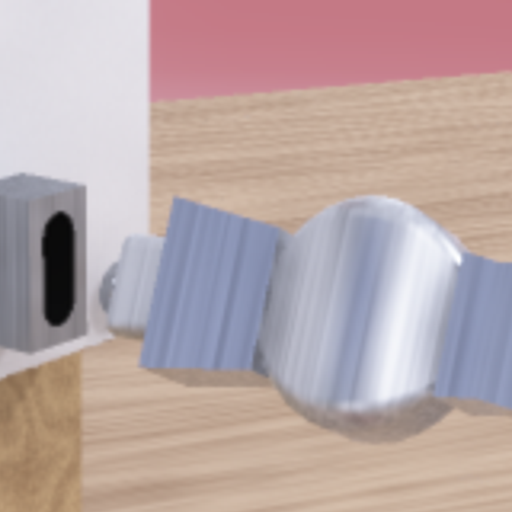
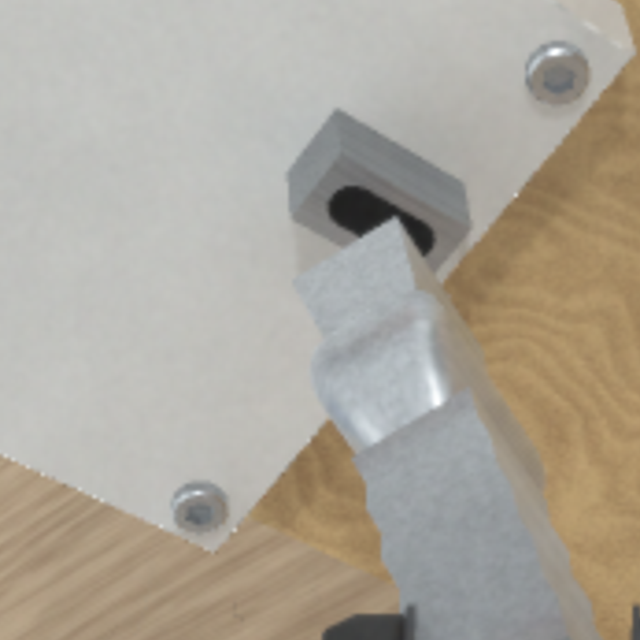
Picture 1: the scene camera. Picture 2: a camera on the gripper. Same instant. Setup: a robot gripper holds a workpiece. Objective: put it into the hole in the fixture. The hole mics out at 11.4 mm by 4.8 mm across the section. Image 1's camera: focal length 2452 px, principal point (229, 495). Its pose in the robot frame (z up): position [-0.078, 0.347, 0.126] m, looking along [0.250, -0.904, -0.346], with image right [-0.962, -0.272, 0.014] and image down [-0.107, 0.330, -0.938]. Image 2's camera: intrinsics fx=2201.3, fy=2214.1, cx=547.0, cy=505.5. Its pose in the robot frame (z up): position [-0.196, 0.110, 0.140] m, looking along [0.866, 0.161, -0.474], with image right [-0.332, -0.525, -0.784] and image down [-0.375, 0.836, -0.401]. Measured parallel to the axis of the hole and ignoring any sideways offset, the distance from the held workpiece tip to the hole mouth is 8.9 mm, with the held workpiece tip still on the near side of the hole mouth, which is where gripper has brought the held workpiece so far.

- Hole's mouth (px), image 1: (58, 269)
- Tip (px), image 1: (122, 284)
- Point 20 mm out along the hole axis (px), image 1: (224, 305)
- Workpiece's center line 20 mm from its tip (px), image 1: (315, 313)
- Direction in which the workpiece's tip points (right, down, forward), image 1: [-0.90, -0.16, 0.41]
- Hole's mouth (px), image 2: (381, 224)
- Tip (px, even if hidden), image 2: (377, 285)
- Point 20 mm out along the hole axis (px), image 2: (397, 350)
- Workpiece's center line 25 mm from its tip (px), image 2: (428, 420)
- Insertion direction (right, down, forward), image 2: [-0.12, -0.65, 0.75]
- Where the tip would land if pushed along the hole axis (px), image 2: (371, 231)
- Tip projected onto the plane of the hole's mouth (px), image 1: (50, 269)
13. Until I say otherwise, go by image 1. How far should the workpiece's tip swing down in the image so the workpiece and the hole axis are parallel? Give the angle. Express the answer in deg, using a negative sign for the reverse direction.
-3
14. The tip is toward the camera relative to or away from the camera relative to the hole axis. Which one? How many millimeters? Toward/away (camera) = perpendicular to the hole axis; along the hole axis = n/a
Toward, 1 mm
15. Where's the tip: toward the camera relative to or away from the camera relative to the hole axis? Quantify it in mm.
Toward, 1 mm
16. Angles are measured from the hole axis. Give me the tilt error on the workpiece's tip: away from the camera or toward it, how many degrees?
Toward the camera, 10°
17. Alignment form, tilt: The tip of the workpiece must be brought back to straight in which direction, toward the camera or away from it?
The tip must be brought back 10° away from the camera.
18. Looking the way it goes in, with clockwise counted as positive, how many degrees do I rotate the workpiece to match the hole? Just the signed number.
-25
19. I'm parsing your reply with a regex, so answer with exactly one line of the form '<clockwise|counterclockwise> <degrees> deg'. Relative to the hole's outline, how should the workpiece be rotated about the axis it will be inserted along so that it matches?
counterclockwise 25 deg
